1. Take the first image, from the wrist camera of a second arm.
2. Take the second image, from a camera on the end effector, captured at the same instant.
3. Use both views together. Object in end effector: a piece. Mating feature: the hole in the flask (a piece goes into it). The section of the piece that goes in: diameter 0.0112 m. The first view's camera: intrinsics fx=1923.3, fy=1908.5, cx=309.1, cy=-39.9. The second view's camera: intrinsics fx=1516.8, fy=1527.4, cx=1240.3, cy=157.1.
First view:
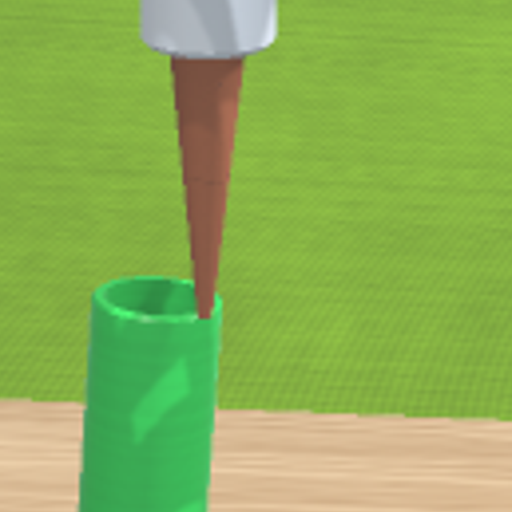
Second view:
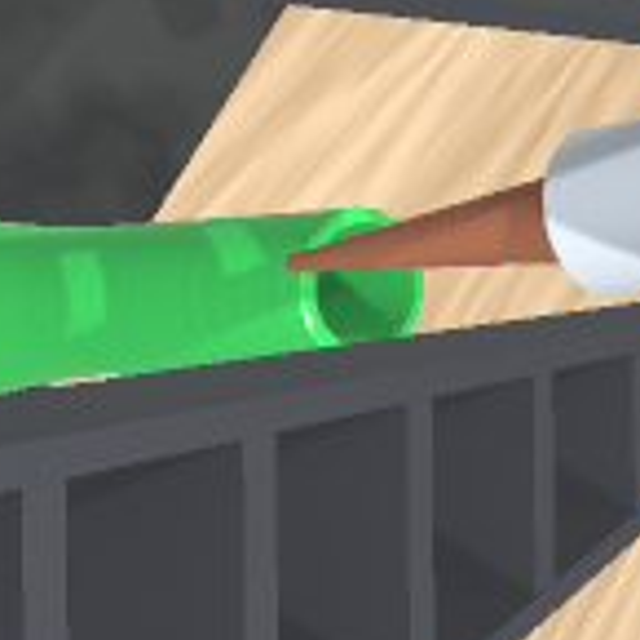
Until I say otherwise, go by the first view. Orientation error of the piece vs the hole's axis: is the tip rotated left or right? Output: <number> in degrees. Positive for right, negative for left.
3
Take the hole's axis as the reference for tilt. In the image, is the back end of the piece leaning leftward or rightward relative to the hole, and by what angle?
Leftward, 3°
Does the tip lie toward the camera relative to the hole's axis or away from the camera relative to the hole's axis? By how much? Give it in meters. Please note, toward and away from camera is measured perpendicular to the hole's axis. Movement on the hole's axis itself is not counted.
0.0108 m toward
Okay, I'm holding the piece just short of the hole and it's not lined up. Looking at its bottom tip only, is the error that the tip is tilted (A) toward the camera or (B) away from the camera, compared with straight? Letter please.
B
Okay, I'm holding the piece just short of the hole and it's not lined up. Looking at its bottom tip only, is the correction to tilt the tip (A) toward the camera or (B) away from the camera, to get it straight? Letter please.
A
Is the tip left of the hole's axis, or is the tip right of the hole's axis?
Right
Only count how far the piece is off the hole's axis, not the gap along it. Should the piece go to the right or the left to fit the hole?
It should go to the left.
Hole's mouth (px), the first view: [157, 296]
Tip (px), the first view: [204, 316]
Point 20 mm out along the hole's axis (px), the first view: [165, 171]
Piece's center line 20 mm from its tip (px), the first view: [206, 188]
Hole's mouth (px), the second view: [367, 285]
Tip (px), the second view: [291, 263]
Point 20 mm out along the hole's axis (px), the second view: [499, 277]
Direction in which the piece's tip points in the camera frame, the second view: [-0.96, 0.15, 0.22]
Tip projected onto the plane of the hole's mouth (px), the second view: [283, 264]
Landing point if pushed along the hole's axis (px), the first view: [204, 324]
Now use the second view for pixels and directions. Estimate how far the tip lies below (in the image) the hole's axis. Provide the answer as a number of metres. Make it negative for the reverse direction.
-0.0033
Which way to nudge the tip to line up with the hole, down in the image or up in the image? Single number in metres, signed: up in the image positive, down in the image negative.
-0.0033
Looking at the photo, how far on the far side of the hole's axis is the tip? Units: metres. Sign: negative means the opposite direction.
-0.0126
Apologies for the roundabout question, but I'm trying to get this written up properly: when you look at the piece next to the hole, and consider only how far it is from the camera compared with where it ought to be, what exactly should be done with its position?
Move it farther from the camera
